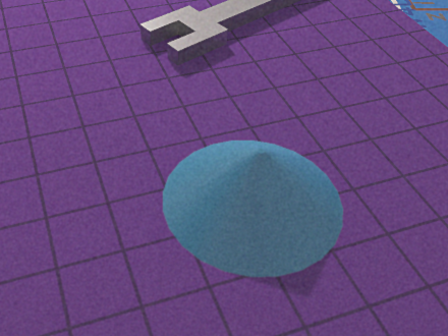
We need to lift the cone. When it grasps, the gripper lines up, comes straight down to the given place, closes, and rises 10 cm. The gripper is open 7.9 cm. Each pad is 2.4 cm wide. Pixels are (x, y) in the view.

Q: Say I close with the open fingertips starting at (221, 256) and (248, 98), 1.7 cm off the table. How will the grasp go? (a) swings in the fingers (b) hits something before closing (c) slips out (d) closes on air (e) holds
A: c
